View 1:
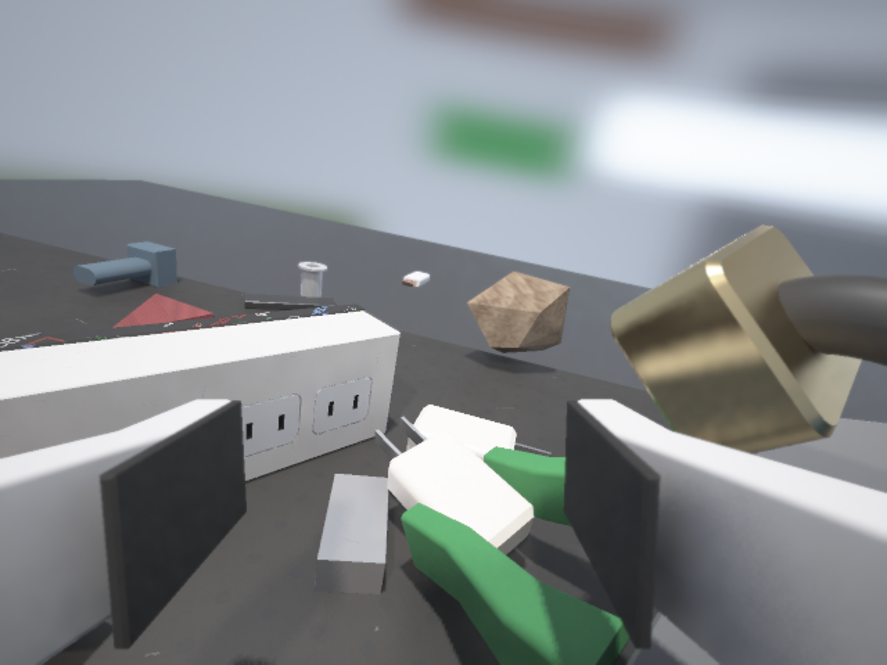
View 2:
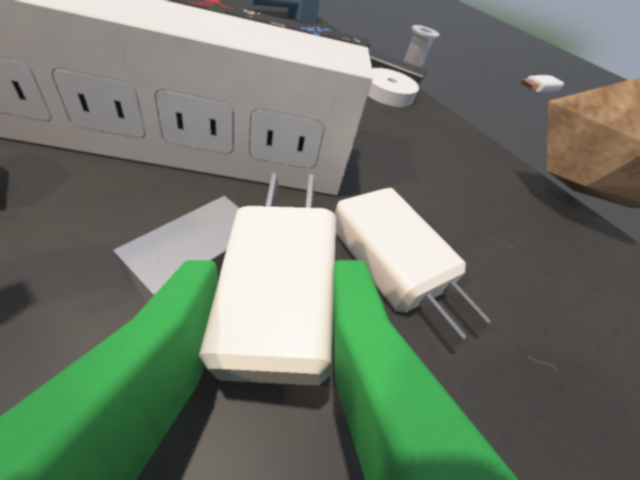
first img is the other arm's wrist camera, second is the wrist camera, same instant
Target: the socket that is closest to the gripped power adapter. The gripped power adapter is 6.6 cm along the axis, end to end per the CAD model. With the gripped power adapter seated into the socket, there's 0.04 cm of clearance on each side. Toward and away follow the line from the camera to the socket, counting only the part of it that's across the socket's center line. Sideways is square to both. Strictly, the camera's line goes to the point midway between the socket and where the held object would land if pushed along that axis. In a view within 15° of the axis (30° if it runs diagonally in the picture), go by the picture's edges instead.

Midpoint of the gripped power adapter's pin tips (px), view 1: (388, 428)
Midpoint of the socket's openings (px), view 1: (343, 405)
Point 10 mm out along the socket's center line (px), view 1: (356, 416)
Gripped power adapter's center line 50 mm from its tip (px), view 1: (473, 513)
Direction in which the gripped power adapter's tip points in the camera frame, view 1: [-0.66, -0.47, 0.59]
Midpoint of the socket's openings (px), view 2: (285, 141)
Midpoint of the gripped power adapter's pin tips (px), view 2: (293, 179)
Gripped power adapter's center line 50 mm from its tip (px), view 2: (274, 313)
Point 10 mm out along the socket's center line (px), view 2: (282, 155)
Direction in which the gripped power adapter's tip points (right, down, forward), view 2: [0.05, -0.81, 0.59]
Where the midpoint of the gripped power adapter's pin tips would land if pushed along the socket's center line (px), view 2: (299, 140)
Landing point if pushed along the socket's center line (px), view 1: (354, 400)
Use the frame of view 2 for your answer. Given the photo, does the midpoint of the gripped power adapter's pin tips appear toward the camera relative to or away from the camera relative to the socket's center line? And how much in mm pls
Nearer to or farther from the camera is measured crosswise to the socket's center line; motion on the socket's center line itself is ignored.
Toward, 1.3 mm
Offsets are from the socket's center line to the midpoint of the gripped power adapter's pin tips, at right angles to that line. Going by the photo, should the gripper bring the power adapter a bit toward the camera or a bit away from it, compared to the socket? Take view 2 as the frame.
A bit away from the camera, 1.3 mm.
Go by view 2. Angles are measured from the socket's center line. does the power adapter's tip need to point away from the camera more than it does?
yes
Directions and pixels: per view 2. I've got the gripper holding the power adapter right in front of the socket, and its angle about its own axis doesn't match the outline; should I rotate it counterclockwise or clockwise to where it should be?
Rotate it 11° clockwise.
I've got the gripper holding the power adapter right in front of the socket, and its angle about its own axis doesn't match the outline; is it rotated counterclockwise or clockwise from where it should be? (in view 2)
It's rotated 11° counterclockwise from where it should be.
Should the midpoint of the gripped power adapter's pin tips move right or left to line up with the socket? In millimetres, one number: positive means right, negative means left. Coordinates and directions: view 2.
-5.3
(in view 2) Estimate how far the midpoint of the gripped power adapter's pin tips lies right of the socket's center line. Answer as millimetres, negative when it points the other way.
+5.3
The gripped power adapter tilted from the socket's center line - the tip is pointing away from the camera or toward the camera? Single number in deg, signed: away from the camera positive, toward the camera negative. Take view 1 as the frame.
-5
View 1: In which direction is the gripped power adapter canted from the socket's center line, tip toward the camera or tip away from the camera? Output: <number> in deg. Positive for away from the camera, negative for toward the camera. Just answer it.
-5
